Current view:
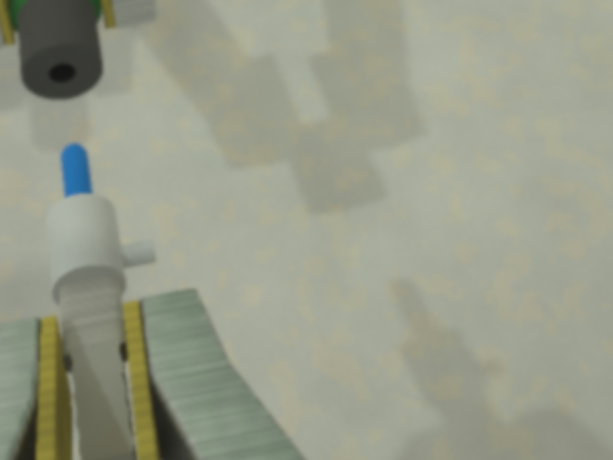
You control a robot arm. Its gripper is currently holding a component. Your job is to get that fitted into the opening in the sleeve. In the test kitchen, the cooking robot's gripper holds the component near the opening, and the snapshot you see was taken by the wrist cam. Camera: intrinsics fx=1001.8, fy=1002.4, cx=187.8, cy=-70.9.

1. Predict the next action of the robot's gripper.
Tilt the component's back end 4° away from the camera, pivoting on its tip. Move the component 1 mm left and 4 mm away from the camera. Then push it straight in.

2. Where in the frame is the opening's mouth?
(62, 73)

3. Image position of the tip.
(73, 150)

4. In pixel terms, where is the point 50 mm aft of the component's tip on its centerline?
(107, 443)

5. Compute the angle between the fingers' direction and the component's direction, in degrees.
21°

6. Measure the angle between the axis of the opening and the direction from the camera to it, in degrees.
46°

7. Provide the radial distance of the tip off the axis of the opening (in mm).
4 mm
